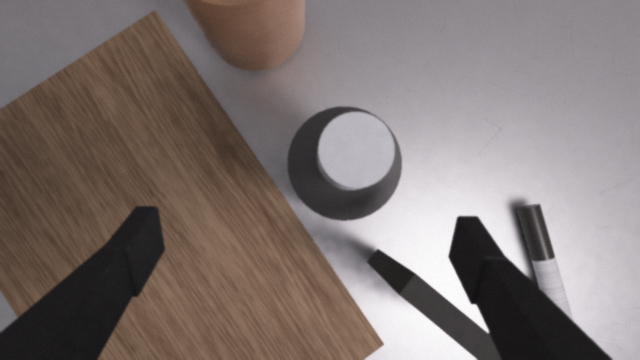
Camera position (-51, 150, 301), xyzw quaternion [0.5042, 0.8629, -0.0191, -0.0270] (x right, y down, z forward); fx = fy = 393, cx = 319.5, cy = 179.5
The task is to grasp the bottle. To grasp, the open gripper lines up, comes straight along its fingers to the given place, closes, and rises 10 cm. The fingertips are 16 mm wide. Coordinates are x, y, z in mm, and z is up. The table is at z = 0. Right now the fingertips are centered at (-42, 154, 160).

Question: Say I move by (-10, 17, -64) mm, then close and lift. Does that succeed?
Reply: No
